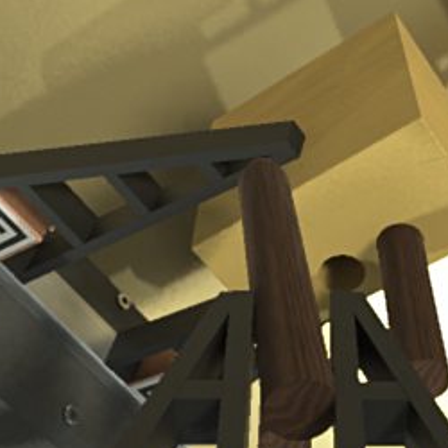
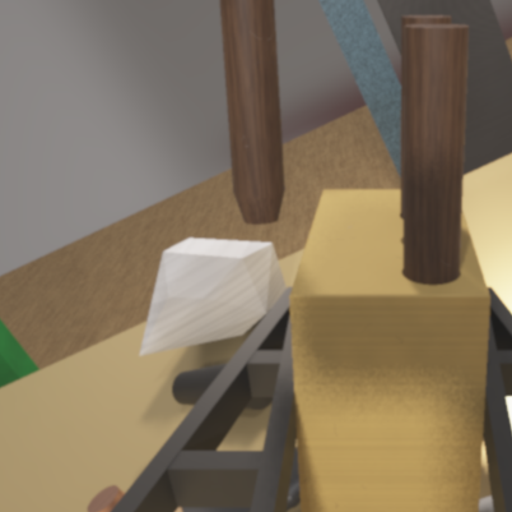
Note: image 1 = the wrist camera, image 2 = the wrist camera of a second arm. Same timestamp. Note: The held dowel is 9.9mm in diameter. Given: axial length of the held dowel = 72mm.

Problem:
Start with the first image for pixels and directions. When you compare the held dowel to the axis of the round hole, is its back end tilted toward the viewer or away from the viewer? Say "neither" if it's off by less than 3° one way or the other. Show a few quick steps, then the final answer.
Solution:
If it were straight, the held dowel would be seen about 31° from end-on
It's seen about 25° from end-on
Its back end leans 31 - 25 = 6° toward the viewer, so its tip points away from the viewer
So: toward

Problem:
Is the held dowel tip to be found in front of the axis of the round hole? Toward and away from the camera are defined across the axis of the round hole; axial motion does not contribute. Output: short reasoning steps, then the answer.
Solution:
The first image: tip at (261, 172), round hole at (341, 273)
The second image: tip at (261, 220), round hole at (426, 240)
Let g be the gap along the axis, d the offset away from the first image's camera, and s the offset to the right in the first image
s ≈ -16.4 mm
In the first image it looks -21.0 mm out along the axis: 0.6 g + 0.8 d + 0.05 s = -21.0
In the second image it looks 3.1 mm out along the axis: 0.93 g - 0.18 d + 0.32 s = 3.1
Solving: g = 3.6 mm, d = -27.9 mm
So: yes

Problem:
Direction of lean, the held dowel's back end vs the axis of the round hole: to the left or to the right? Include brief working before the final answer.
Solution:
Tip at (261, 172)
50 mm back along its center line: (284, 312)
If it were straight, that would be at (251, 340)
The difference has a component of 34.4 px to the right
At about 6.63 px/mm, that's 34.4 / 6.63 = 5.2 mm
Its back end leans asin(5.2 / 50) = 6° that way, so its tip points to the left
So: right

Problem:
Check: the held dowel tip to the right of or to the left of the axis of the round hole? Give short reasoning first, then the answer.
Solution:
Tip at (261, 172), round hole at (341, 273)
Gap along the axis ≈ 3.6 mm
Pushed straight in, it lands at (262, 163)
Its miss has a component of 78.0 px to the left
Scale that way ≈ 4.77 px/mm
Offset = 78.0 / 4.77 = 16.4 mm
So: left
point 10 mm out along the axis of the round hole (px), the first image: (344, 303)
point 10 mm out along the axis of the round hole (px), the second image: (427, 191)
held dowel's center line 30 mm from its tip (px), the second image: (251, 64)
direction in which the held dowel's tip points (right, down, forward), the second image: [0.03, 0.98, 0.18]
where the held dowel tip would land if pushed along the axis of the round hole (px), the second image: (262, 237)
